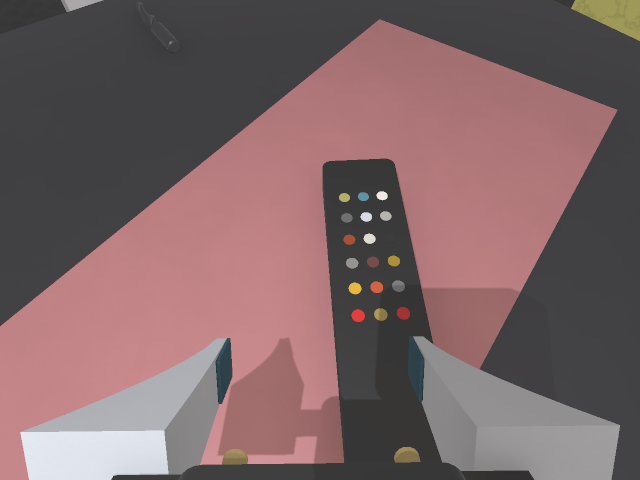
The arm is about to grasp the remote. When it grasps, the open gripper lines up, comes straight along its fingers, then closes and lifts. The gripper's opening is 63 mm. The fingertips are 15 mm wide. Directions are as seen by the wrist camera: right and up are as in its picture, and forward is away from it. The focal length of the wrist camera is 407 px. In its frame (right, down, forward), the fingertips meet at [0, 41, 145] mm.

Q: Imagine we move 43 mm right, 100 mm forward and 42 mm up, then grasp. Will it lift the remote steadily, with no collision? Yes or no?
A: No

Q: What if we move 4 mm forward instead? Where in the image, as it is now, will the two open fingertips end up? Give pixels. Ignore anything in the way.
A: [234, 353] and [406, 352]

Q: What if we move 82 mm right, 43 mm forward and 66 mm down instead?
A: [429, 472] and [565, 470]
